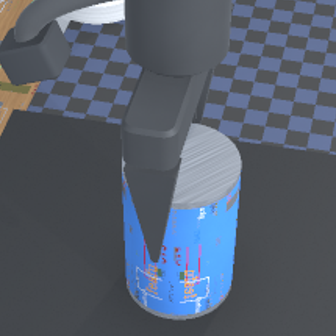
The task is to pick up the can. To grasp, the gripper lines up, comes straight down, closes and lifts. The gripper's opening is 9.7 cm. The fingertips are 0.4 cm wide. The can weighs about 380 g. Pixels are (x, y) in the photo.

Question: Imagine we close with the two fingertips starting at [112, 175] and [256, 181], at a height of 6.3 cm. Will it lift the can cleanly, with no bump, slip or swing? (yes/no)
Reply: no
